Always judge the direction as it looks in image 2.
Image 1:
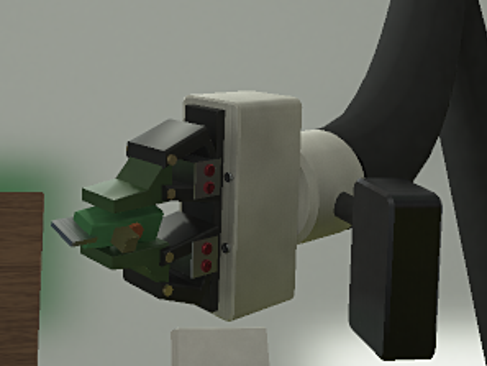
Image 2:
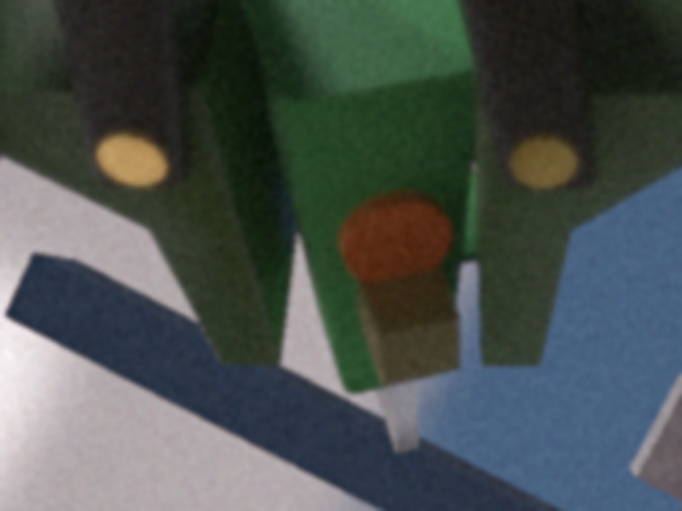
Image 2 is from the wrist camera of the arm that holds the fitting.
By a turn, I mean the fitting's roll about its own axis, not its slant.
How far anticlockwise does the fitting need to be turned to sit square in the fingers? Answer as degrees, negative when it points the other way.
-19
